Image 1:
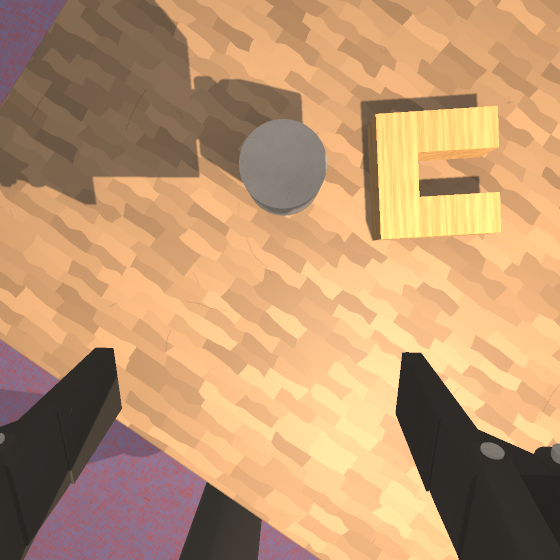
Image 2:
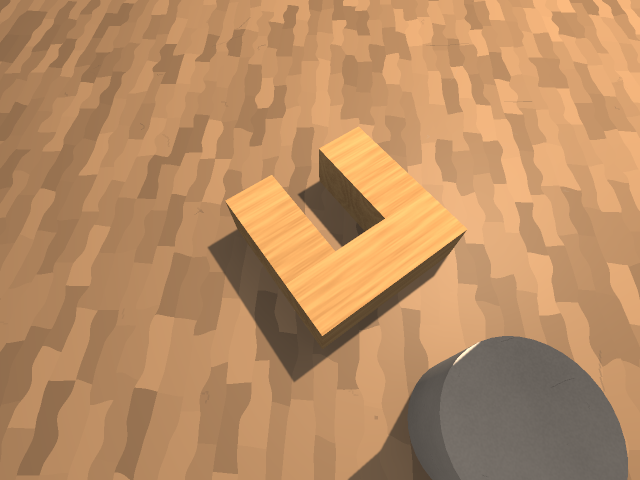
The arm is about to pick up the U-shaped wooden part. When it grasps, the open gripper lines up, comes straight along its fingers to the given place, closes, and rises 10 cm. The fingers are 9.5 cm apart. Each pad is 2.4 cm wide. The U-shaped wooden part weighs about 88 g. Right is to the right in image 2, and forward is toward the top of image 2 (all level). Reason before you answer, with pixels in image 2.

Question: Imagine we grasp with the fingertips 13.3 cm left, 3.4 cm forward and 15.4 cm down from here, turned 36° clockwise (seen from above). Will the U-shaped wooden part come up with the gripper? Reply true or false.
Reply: Open fingertips: (359, 335) and (361, 163)
Their height above the table: 1.7 cm
Way in: a finger hits the U-shaped wooden part at (384, 152).
Answer: false
